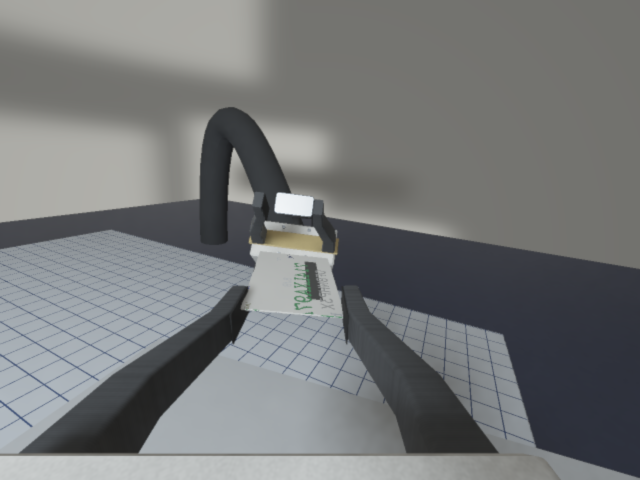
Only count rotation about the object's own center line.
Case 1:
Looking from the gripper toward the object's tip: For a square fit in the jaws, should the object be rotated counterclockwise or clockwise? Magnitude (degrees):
Counterclockwise, 8°

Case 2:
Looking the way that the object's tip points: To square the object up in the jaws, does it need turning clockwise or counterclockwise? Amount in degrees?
Counterclockwise, 8°

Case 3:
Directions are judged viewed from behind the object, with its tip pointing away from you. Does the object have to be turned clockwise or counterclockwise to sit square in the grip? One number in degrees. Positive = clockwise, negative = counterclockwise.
-8
